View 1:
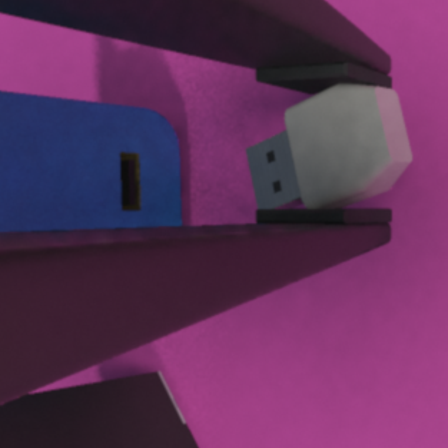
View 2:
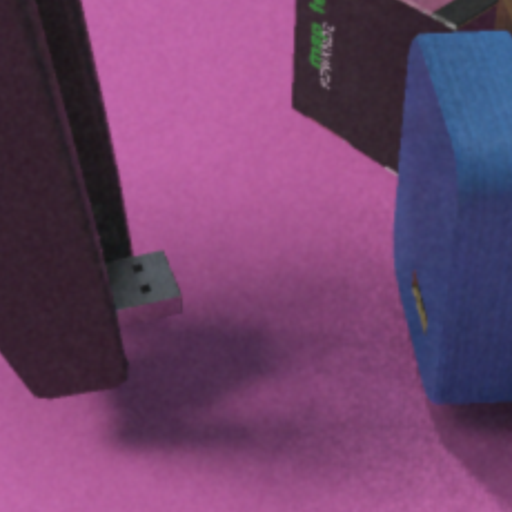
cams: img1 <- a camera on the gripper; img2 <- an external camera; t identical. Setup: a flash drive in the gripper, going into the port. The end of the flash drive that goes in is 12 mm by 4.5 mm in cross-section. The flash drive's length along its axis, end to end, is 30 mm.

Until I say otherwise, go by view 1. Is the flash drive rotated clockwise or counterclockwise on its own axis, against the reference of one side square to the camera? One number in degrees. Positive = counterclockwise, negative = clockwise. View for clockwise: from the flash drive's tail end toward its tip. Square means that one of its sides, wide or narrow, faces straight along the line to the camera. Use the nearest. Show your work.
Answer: Across its tip, its midline runs from [253, 149] to [267, 214]
Square to the camera, that would run from [246, 150] to [274, 213]
So it's rolled about 18° clockwise
=> -18
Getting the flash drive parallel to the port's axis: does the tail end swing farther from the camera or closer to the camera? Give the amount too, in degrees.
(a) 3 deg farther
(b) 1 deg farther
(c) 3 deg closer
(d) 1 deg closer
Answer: c
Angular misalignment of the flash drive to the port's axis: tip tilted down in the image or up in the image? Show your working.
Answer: Tip at [260, 181]
30 mm back along its center line: [392, 125]
If it were straight, that would be at [394, 165]
The difference has a component of 40.7 px up in the image
At about 6.47 px/mm, that's 40.7 / 6.47 = 6.3 mm
Its tail end leans asin(6.3 / 30) = 12° that way, so its tip points down in the image
=> Down
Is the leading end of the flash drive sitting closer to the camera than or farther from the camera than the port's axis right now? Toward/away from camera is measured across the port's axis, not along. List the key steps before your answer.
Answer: View 1: tip at [260, 181], port at [130, 181]
View 2: tip at [173, 280], port at [419, 302]
Let g be the gap along the axis, d the offset away from view 1's camera, and s the offset downward in view 1
s ≈ 3.3 mm
In view 1 it looks 21.3 mm out along the axis: 0.58 g + 0.82 d - 0.01 s = 21.3
In view 2 it looks 42.5 mm out along the axis: 0.98 g + 0.12 d + 0.15 s = 42.5
Solving: g = 43.4 mm, d = -4.7 mm
=> Closer
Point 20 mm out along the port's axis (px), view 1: [192, 173]
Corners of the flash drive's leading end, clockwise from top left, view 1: [244, 148], [262, 150], [276, 214], [257, 215]
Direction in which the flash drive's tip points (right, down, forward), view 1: [-0.79, 0.28, 0.55]
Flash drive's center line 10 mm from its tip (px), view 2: [118, 293]
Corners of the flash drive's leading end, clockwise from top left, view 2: [163, 248], [182, 295], [183, 313], [164, 266]
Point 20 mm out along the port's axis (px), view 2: [306, 306]
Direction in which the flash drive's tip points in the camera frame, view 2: [0.97, -0.18, 0.17]
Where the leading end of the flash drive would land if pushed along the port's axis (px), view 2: [417, 270]
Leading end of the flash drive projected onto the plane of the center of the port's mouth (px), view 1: [114, 199]
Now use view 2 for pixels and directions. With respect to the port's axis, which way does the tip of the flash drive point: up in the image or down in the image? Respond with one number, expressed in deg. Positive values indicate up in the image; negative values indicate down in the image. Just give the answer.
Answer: 10
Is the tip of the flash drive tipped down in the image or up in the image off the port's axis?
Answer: Up
